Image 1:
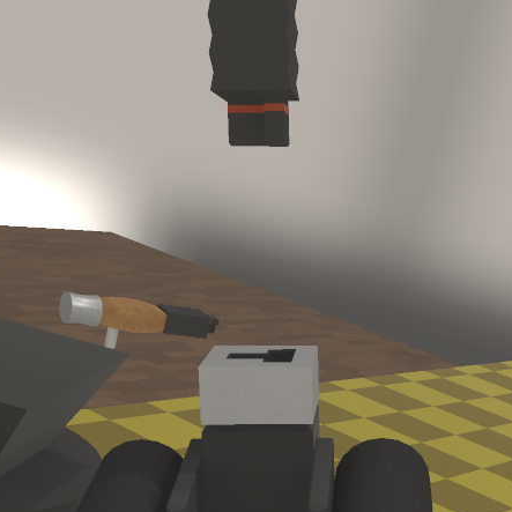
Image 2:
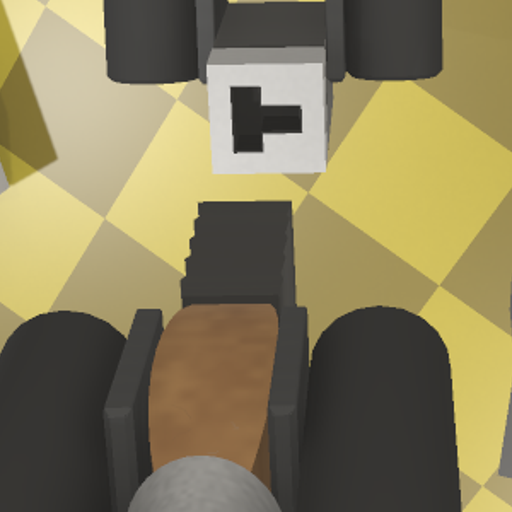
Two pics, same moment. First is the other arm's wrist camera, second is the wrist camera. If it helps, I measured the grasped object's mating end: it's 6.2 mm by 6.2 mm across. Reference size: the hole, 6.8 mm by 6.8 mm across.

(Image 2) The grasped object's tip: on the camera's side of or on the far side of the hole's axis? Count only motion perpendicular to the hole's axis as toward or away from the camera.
Far side

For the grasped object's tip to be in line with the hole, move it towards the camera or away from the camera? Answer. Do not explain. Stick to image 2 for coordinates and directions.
Towards

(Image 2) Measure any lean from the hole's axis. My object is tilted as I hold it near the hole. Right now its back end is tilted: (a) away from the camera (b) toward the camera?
a

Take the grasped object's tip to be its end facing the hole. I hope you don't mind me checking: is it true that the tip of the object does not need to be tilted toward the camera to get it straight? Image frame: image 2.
Yes

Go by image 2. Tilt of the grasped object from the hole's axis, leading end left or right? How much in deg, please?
Left, 1 deg
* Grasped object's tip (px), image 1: [258, 145]
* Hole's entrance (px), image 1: [260, 355]
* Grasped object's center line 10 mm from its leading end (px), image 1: [255, 49]
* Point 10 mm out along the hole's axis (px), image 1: [257, 264]
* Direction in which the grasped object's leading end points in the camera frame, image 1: [0.01, 0.98, 0.18]
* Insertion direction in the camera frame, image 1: [0.00, 0.97, 0.25]
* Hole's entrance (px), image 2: [266, 119]
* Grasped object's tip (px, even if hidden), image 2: [252, 239]
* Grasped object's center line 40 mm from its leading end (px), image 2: [214, 490]
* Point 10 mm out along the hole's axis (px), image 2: [260, 151]
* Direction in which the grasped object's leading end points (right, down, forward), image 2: [-0.01, -0.44, 0.90]
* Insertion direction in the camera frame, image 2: [-0.01, -0.37, 0.93]
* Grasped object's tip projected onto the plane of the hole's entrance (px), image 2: [268, 158]
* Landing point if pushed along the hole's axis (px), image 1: [265, 348]
